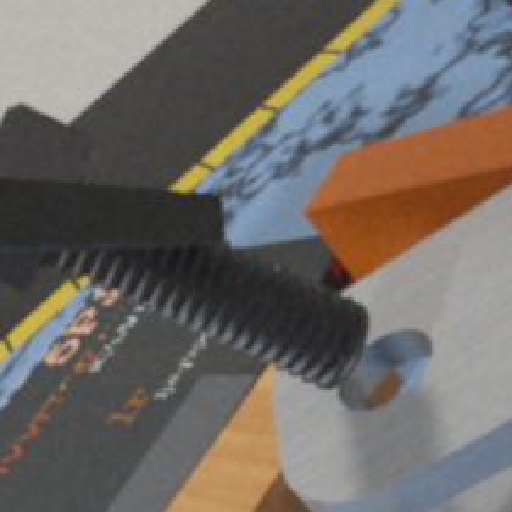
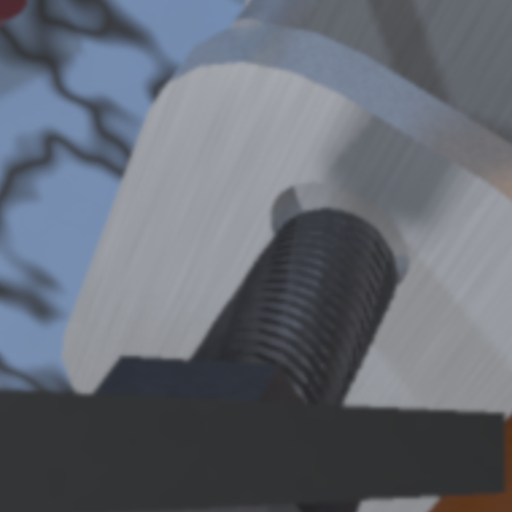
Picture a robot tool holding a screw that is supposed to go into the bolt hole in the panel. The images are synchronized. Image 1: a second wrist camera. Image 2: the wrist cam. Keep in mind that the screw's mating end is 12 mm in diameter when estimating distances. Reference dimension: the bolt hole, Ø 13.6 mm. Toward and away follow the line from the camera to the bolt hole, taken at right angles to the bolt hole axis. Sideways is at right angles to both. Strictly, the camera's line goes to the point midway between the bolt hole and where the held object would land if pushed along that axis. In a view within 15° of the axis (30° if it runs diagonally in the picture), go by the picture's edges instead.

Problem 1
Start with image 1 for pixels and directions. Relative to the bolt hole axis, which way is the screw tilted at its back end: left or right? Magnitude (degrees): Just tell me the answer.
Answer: left, 25°

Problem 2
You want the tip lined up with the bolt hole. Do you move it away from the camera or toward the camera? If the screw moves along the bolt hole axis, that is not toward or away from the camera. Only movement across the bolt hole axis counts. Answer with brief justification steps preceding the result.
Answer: Image 1: tip at [345, 347], bolt hole at [384, 368]
Image 2: tip at [332, 268], bolt hole at [339, 240]
Let g be the gap along the axis, d the offset away from image 1's camera, and s the offset to the right in image 1
s ≈ -2.1 mm
In image 1 it looks 4.9 mm out along the axis: 0.84 g + 0.54 d + 0.01 s = 4.9
In image 2 it looks 0.7 mm across the axis (right is positive): 0.98 d + 0.22 s = 0.7
Solving: g = 5.1 mm, d = 1.2 mm
=> toward
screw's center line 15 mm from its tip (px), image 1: [238, 299]
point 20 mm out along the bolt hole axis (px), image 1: [292, 253]
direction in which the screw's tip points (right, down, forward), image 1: [0.89, 0.41, 0.21]
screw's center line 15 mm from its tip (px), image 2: [292, 339]
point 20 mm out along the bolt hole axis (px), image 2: [247, 400]
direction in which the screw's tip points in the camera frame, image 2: [0.16, -0.48, 0.86]
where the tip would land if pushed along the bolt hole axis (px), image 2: [354, 230]
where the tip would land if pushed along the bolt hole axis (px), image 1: [367, 375]

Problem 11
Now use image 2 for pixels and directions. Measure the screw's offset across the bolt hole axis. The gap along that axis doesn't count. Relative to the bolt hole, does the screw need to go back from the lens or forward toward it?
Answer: Back from the lens, 2.3 mm.

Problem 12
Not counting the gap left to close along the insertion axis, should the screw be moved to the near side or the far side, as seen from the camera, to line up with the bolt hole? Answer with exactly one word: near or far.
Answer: far
